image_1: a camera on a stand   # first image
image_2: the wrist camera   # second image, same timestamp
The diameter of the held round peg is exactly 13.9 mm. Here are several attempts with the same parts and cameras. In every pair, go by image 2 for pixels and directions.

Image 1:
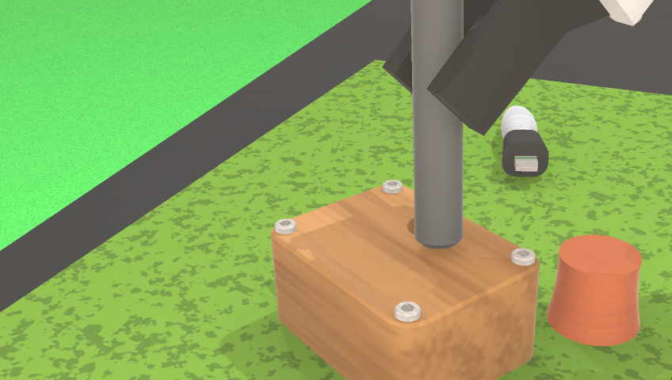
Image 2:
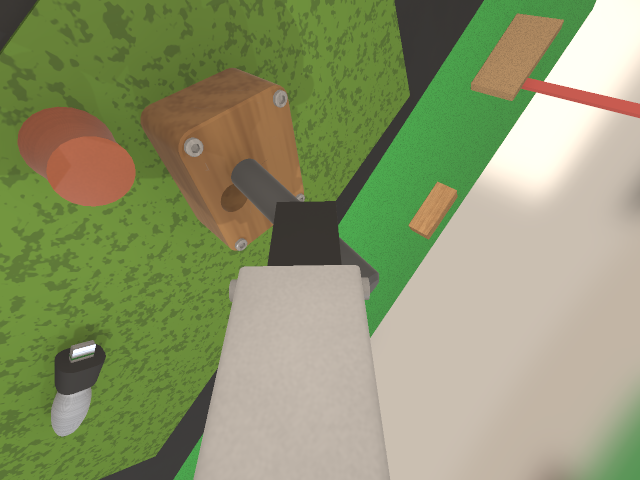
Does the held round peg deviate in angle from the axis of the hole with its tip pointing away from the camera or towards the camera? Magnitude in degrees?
towards, 4°

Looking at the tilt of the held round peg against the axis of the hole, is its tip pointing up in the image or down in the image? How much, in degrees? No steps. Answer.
up, 8°
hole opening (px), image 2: (234, 197)
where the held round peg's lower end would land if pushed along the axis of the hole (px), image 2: (240, 168)

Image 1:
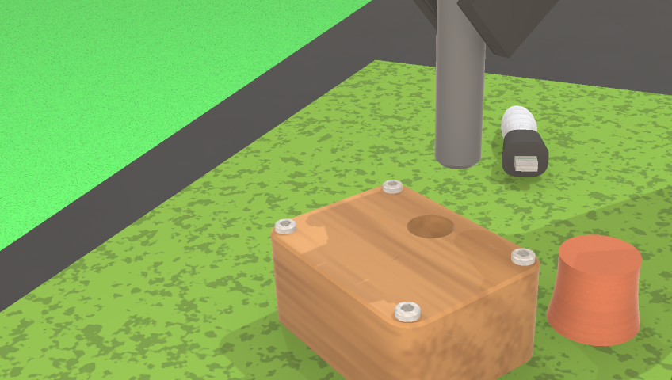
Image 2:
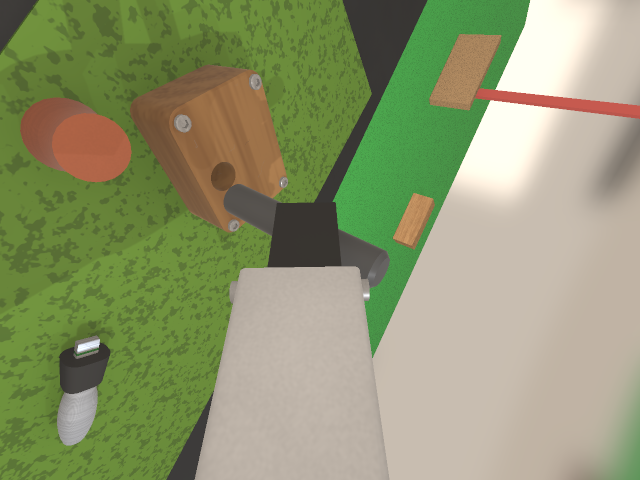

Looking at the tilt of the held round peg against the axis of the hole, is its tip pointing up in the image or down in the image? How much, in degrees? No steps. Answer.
up, 2°
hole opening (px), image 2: (223, 176)
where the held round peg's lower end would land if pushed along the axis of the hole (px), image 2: (207, 186)

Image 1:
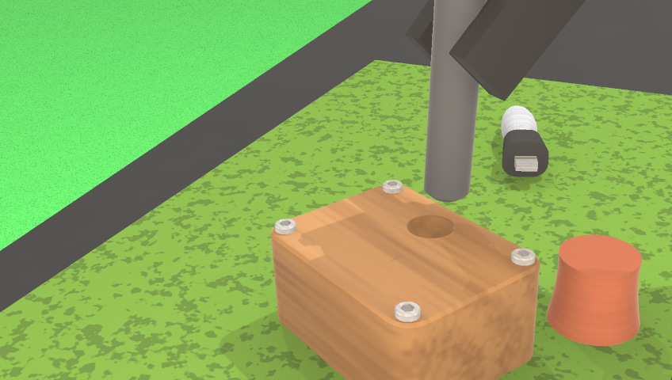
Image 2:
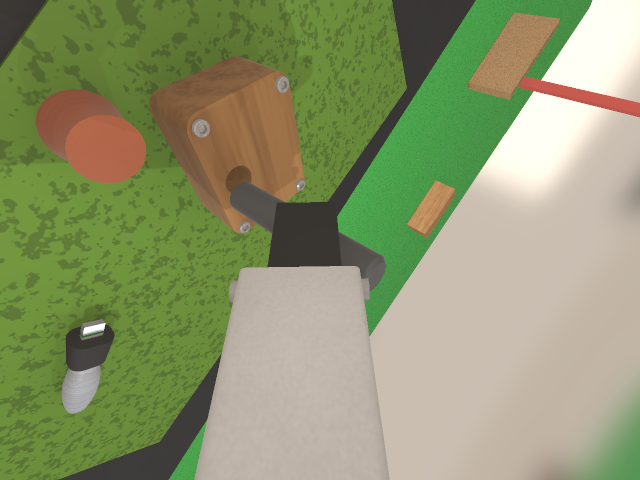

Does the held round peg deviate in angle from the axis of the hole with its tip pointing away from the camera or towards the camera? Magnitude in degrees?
away, 4°

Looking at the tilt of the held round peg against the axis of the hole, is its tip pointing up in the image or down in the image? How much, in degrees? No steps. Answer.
down, 3°
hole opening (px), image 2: (239, 180)
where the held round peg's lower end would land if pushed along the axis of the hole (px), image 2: (228, 186)
